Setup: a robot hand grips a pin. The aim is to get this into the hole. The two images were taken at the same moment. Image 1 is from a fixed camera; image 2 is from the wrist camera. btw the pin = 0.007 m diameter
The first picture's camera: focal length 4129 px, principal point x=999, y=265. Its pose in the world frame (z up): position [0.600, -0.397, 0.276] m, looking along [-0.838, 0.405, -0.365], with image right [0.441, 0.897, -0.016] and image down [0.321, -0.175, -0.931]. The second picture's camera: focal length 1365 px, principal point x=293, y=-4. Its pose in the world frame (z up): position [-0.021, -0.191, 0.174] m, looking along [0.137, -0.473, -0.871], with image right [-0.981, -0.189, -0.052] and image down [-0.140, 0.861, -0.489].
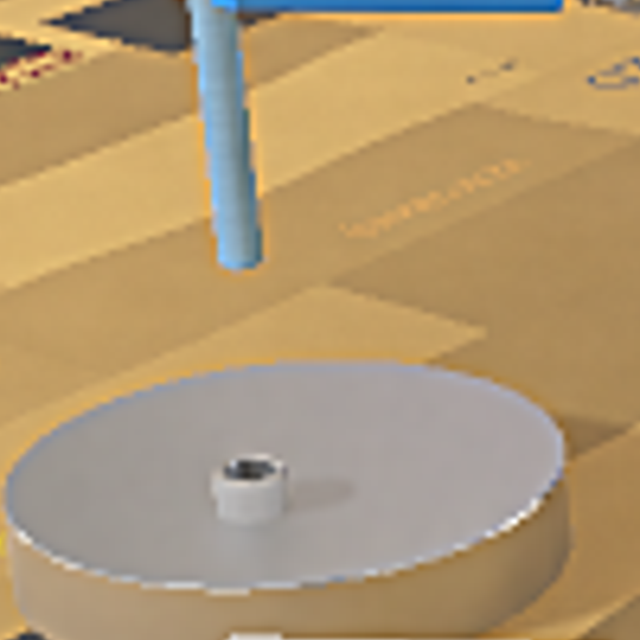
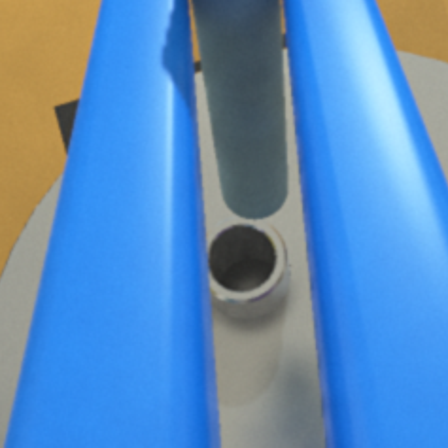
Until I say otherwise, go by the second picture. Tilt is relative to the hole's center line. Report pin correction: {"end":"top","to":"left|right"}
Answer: {"end":"top","to":"left"}

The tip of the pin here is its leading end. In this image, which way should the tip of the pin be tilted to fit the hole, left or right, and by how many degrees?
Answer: Right, 2 degrees

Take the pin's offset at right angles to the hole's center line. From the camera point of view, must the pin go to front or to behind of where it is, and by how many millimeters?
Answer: To behind, 4.6 mm

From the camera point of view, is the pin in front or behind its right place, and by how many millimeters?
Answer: In front, 4.6 mm
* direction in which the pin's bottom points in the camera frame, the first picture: [0.04, 0.94, 0.34]
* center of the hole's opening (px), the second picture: x=241, y=257
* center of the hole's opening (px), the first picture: x=250, y=468
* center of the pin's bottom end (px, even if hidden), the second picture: x=255, y=190
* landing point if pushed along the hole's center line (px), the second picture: x=275, y=286
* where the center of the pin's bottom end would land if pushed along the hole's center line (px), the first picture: x=259, y=454
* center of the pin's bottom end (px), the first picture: x=242, y=264
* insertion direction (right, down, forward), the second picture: [0.05, 0.49, 0.87]
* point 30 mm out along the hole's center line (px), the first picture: x=234, y=294
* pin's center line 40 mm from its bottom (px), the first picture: x=215, y=21
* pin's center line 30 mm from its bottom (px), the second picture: x=242, y=61

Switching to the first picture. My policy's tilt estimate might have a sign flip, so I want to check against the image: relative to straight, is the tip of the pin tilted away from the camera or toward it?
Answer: The tip is tilted toward the camera.

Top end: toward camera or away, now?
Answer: away

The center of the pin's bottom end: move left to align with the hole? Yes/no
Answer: yes

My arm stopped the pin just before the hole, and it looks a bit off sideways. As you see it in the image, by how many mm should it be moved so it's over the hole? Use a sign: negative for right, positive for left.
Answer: +1.5 mm
